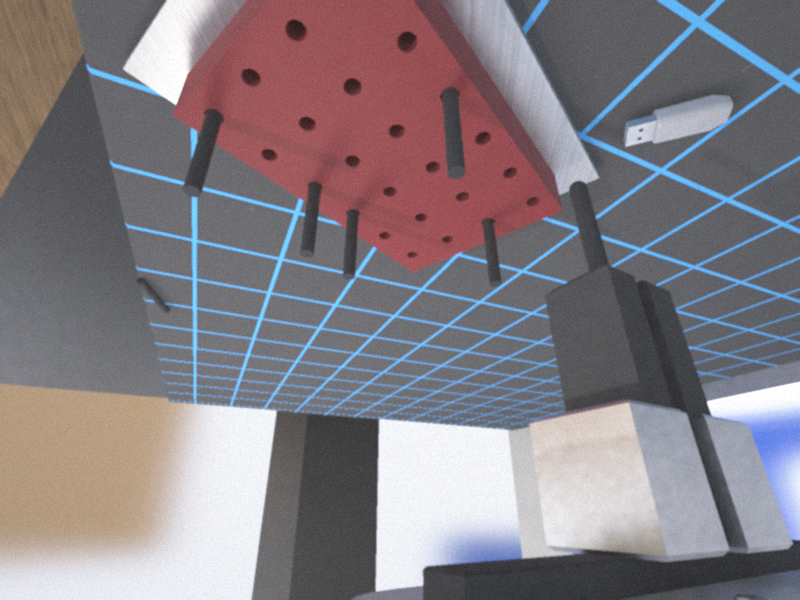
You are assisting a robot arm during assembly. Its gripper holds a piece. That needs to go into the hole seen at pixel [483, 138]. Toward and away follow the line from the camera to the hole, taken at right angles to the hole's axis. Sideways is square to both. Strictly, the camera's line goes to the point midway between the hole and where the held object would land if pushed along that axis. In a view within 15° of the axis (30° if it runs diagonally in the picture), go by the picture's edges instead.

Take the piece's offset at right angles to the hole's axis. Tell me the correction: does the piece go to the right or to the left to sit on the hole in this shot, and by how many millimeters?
To the left, 29.1 millimeters
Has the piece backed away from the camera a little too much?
No
